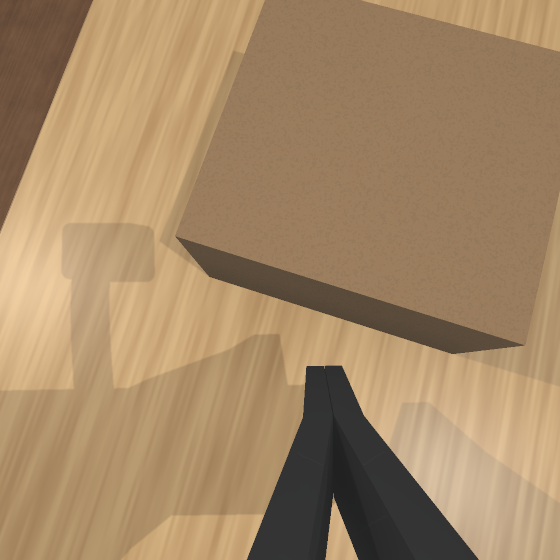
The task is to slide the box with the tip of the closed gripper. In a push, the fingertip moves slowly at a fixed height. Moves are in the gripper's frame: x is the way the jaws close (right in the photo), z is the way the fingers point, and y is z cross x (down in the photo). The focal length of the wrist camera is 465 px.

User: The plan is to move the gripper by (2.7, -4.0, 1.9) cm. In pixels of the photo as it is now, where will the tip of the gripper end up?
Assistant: (404, 257)

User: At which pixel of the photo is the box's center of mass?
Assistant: (371, 183)

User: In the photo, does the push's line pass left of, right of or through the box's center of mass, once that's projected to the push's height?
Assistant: Right of it

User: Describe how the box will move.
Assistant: It slides, and turns counterclockwise by about 15° (seen from above).
